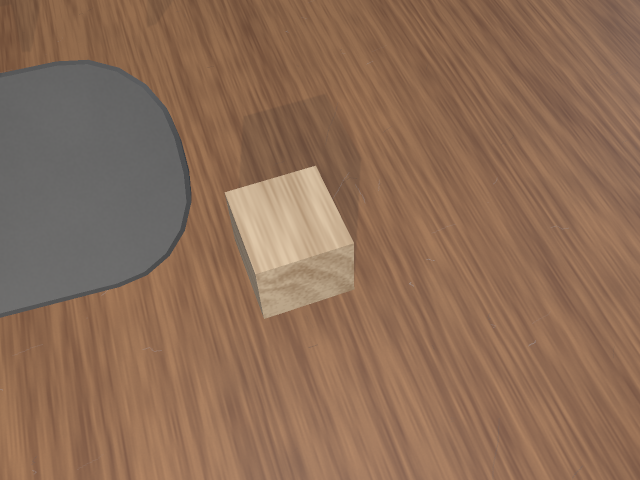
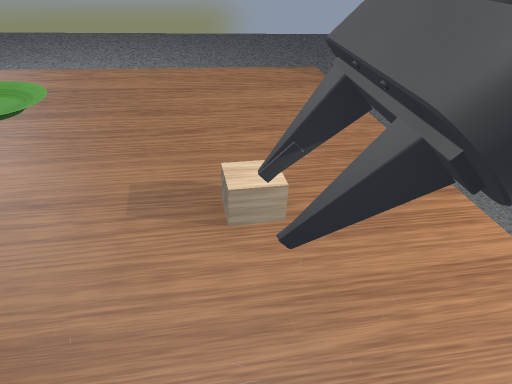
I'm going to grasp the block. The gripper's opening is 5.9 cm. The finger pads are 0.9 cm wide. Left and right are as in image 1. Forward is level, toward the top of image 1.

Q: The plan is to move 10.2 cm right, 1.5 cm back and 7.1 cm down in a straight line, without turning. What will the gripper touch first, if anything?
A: The block
